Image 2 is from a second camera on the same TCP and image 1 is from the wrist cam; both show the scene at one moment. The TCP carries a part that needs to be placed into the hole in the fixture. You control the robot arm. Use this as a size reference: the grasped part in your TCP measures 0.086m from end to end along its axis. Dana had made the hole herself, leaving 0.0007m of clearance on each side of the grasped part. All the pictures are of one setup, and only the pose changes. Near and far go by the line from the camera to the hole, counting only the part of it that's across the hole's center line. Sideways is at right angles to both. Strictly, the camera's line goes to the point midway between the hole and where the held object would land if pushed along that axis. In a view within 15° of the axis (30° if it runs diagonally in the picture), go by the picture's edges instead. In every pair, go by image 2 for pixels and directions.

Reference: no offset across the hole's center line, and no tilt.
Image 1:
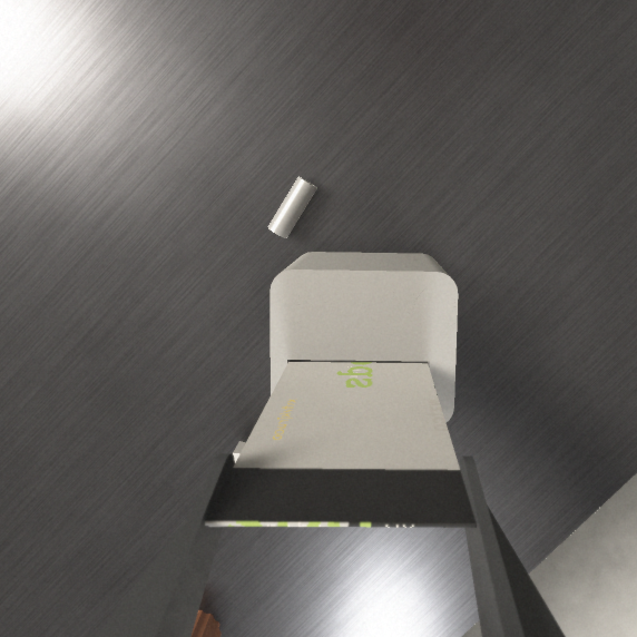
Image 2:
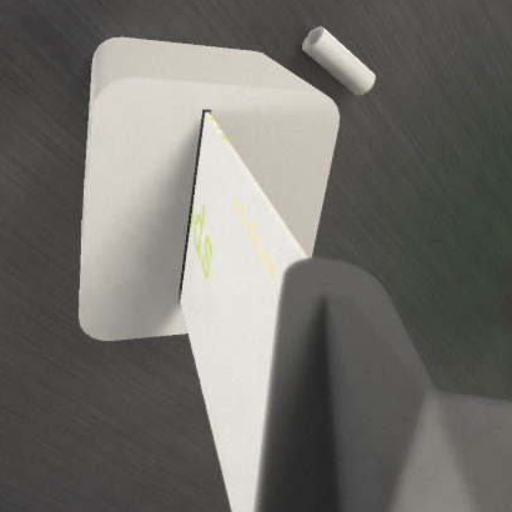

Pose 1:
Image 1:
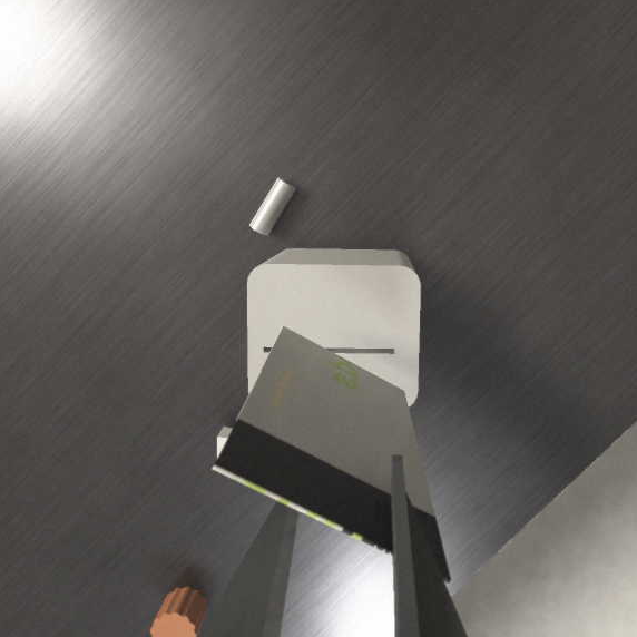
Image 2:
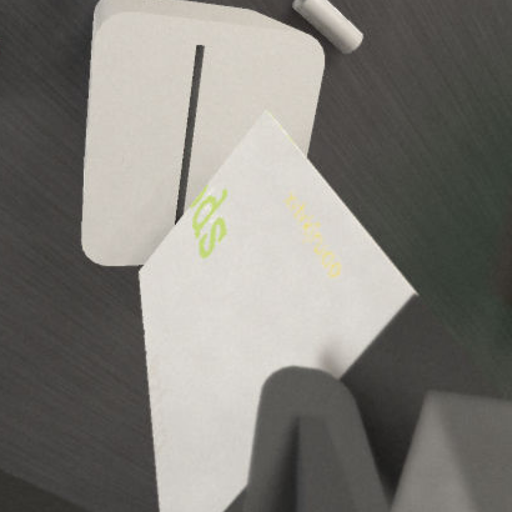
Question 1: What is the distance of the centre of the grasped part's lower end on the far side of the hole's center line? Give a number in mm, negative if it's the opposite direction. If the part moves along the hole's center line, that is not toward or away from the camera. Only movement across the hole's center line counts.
7.4
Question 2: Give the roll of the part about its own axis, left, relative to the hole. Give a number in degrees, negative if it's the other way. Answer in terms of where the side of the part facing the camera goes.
-29
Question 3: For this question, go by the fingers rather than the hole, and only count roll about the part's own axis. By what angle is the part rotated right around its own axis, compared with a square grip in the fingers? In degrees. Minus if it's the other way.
29
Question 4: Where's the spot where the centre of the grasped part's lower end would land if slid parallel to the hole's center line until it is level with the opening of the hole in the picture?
(191, 168)

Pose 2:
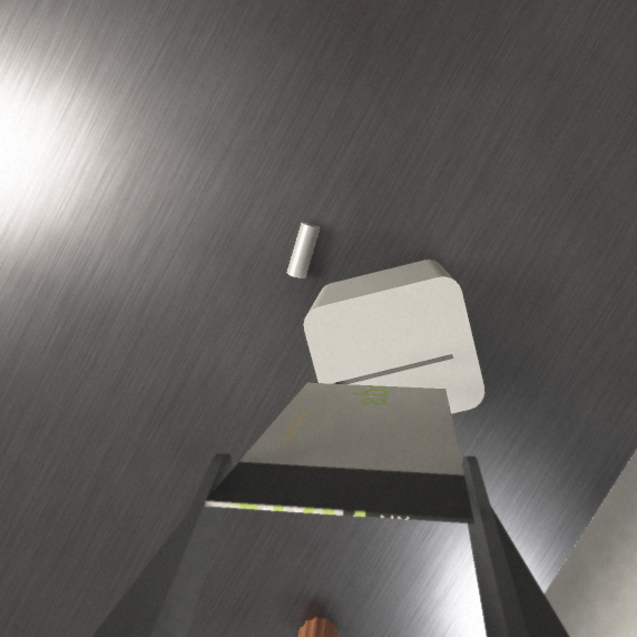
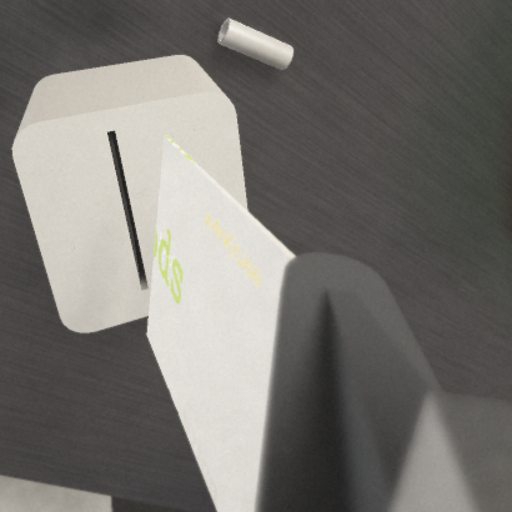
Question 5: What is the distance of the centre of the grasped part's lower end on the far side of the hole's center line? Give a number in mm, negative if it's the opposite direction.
-6.8
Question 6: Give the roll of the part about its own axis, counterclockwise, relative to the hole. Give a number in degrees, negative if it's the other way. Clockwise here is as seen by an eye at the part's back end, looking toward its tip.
-15
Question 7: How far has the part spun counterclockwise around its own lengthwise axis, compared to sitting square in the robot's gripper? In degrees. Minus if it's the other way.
0
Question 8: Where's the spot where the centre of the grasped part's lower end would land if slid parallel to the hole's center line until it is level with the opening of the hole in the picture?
(146, 191)

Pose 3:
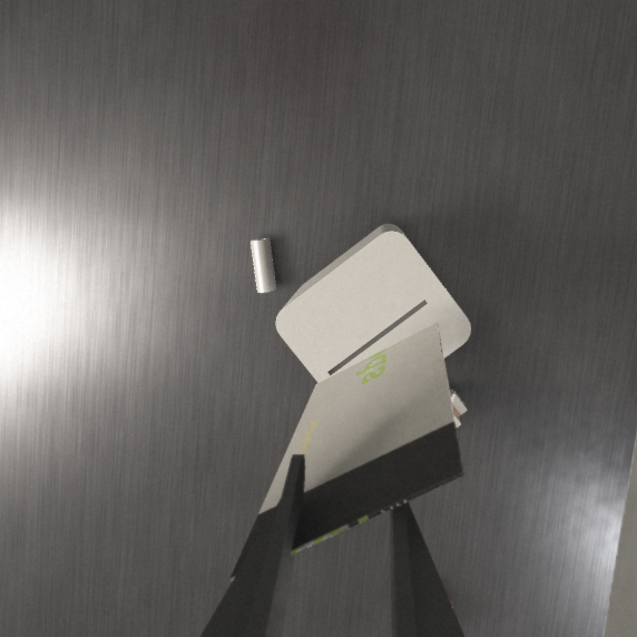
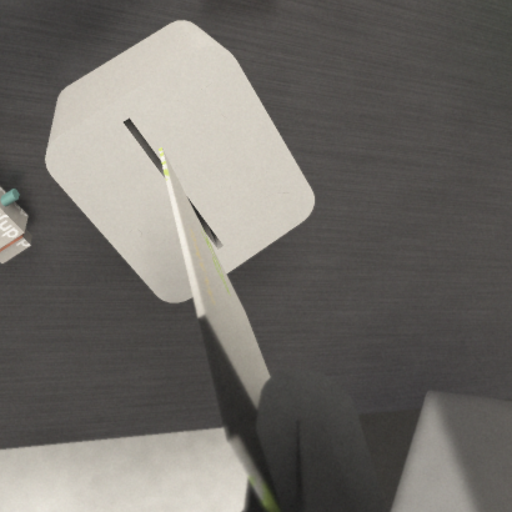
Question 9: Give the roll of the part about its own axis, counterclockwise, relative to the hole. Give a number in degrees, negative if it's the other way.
-8
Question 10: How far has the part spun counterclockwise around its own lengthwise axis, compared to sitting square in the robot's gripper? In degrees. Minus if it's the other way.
30
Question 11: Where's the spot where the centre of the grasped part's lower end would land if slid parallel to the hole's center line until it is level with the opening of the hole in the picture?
(186, 187)

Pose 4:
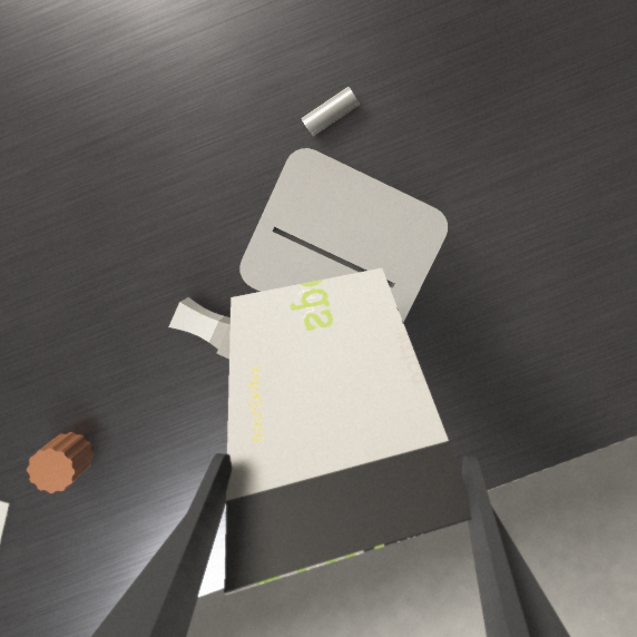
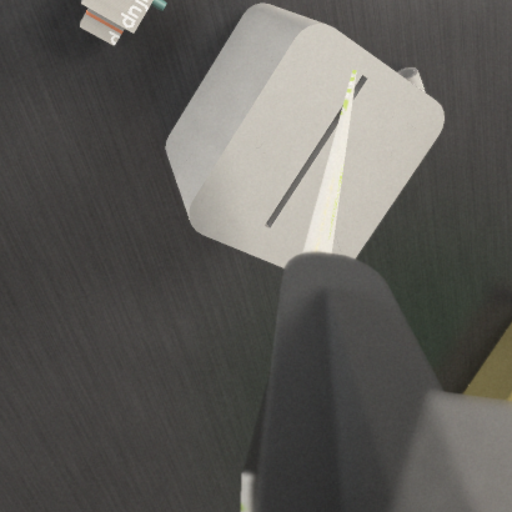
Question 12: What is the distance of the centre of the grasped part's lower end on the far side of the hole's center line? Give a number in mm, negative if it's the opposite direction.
-8.2
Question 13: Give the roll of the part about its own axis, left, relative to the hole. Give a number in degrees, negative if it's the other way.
32
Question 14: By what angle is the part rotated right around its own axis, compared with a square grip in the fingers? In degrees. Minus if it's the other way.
-4
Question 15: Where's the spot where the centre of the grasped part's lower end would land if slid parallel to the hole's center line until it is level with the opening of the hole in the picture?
(302, 132)
